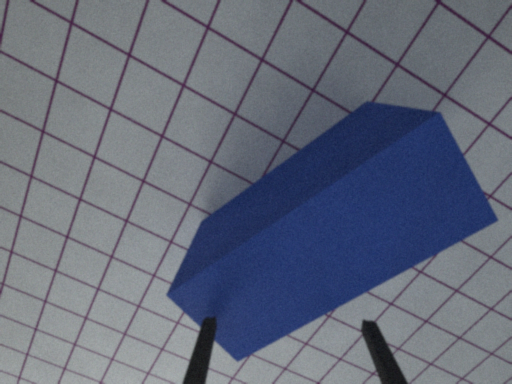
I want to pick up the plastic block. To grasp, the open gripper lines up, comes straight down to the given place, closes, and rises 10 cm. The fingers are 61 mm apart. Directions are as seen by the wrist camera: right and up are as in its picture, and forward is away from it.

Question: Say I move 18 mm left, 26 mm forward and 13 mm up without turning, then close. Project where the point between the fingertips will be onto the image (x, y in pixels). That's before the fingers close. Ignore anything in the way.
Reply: (247, 275)

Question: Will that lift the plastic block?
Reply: No
